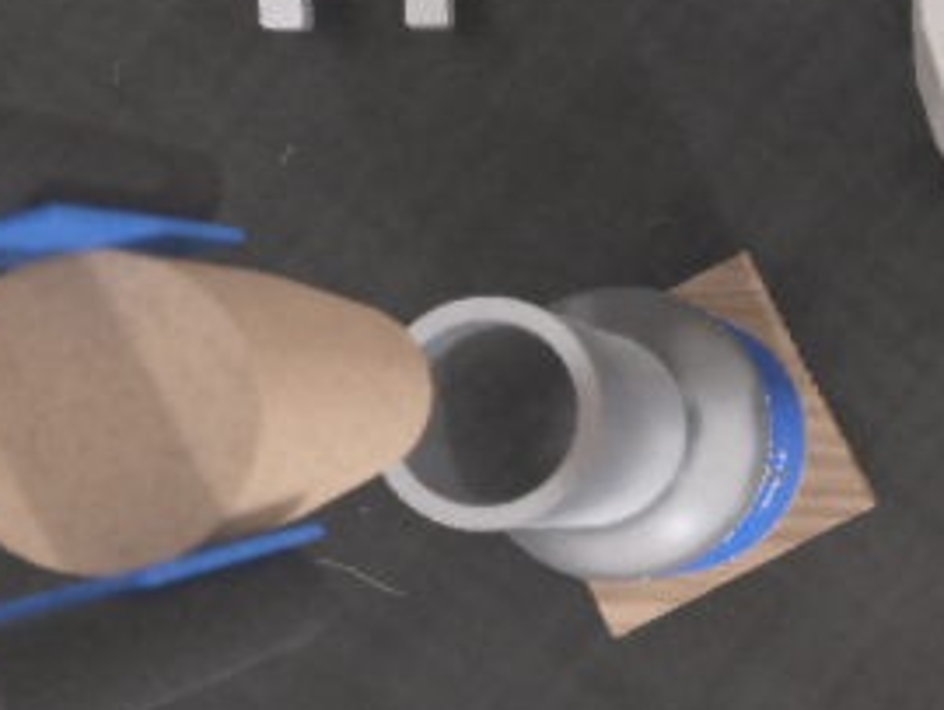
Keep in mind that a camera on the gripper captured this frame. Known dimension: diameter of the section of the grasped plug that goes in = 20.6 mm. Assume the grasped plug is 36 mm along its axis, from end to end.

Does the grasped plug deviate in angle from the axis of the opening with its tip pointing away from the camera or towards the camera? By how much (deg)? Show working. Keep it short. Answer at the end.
If it were straight, the grasped plug would be seen about 26° from end-on
It's seen about 24° from end-on
Its back end leans 26 - 24 = 2° towards the camera, so its tip points away from the camera
Answer: 2 degrees away

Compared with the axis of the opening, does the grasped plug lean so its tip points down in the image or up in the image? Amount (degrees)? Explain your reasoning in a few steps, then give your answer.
Tip at [340, 391]
30 mm back along its center line: [149, 408]
If it were straight, that would be at [136, 361]
The difference has a component of 45.2 px down in the image
At about 14.21 px/mm, that's 45.2 / 14.21 = 3.2 mm
Its back end leans asin(3.2 / 30) = 6° that way, so its tip points up in the image
Answer: 6 degrees up

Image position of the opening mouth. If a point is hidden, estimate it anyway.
[484, 412]

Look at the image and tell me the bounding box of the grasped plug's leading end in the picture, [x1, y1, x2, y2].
[250, 302, 430, 480]

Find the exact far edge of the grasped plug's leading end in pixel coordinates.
[251, 378]

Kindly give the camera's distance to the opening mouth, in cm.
18.3 cm

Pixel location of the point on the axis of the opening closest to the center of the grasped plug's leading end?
[343, 391]

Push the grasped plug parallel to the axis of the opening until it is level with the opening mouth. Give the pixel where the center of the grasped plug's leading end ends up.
[482, 412]
